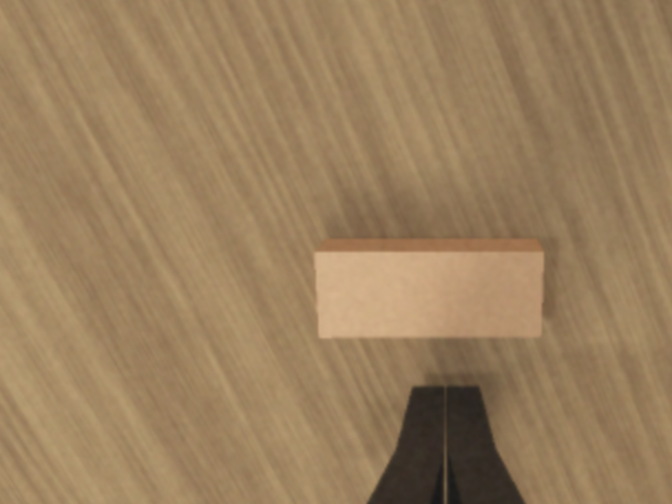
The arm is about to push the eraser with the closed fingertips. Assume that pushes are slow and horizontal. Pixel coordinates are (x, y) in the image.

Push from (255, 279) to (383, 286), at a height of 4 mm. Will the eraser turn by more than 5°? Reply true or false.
false
